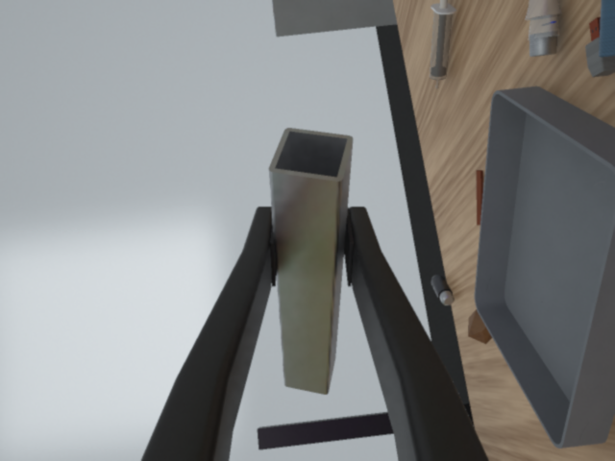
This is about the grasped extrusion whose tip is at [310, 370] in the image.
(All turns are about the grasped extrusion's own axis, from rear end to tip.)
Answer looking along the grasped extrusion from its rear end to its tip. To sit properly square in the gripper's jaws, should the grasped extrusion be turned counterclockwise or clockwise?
Counterclockwise

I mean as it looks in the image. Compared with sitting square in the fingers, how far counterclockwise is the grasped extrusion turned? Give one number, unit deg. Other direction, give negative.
-12

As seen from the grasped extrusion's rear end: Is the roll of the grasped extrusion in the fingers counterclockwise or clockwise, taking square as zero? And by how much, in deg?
12° clockwise

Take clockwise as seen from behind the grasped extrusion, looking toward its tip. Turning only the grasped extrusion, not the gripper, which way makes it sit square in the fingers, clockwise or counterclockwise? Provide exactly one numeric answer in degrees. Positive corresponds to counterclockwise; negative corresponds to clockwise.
12
